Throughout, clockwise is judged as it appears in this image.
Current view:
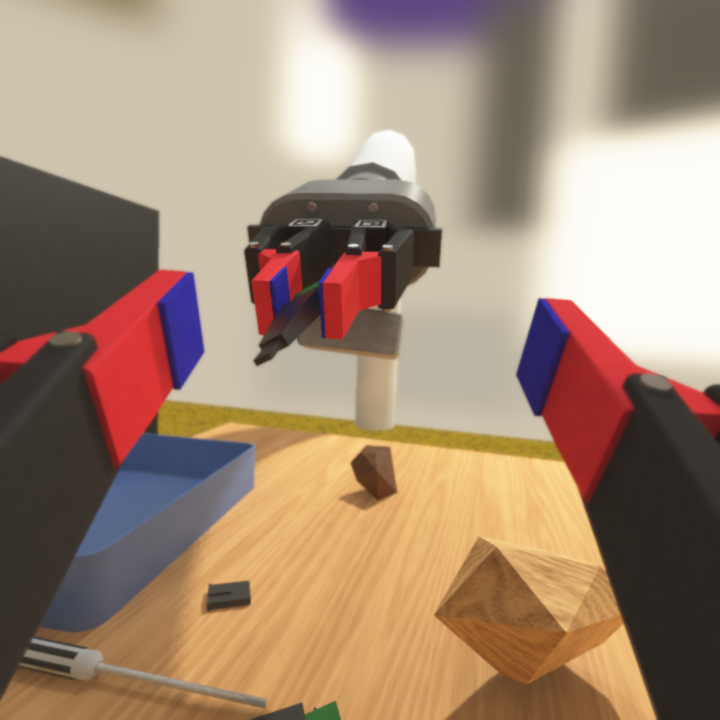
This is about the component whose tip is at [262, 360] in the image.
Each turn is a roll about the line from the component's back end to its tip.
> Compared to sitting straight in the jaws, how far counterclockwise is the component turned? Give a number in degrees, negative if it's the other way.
+29
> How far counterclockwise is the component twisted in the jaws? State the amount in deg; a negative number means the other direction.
+29
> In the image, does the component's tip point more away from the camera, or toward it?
toward
